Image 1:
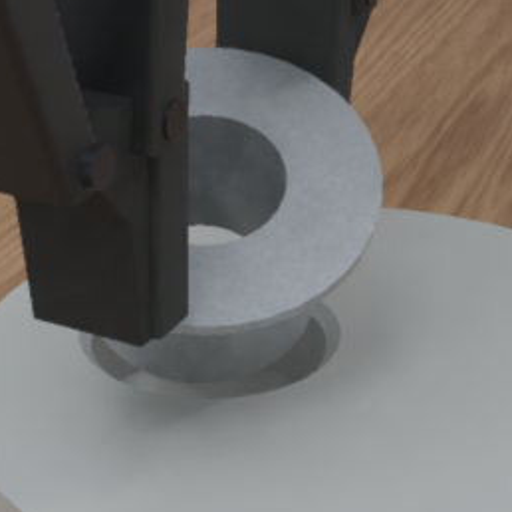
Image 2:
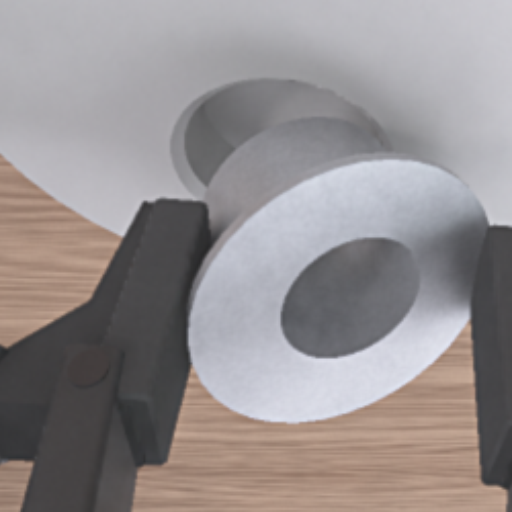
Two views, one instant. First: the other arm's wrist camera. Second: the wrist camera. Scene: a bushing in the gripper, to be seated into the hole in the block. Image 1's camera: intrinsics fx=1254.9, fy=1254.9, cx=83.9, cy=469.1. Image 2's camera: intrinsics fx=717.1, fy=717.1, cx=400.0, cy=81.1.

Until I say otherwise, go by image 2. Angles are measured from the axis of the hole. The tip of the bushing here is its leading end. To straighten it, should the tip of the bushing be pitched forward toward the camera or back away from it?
The tip should be pitched forward toward the camera.

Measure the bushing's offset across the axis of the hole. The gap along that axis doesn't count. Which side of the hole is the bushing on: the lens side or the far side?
the lens side

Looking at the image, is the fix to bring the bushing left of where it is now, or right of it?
The fix is to bring it left.

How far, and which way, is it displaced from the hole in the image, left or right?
4.5 mm right

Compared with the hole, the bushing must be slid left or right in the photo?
Left

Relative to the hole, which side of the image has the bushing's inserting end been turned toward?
Left

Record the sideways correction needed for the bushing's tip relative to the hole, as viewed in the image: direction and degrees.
Right, 22°

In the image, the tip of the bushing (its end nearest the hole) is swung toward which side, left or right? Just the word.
left
